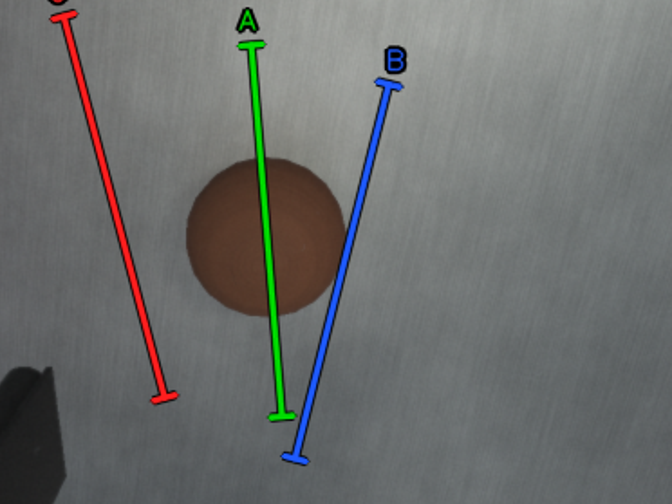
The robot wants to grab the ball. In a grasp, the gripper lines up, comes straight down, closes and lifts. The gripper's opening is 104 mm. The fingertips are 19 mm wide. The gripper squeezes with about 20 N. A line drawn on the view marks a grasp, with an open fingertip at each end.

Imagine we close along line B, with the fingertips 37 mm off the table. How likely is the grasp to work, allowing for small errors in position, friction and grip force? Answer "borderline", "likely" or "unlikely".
unlikely
